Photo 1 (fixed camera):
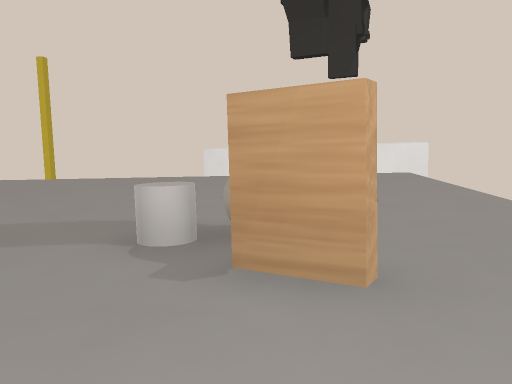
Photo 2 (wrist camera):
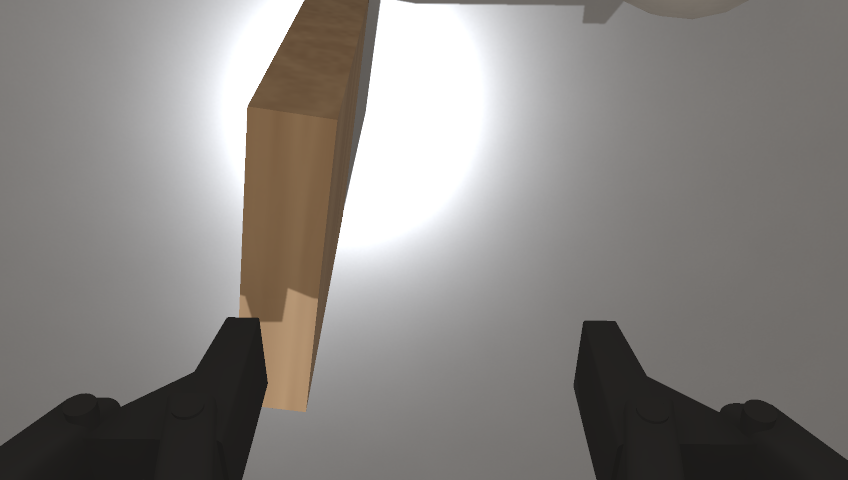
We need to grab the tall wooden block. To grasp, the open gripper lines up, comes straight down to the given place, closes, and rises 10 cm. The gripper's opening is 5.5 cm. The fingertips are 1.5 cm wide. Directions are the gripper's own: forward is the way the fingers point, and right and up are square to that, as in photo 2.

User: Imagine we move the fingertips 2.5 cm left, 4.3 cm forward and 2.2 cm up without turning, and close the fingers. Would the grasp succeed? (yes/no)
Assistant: yes
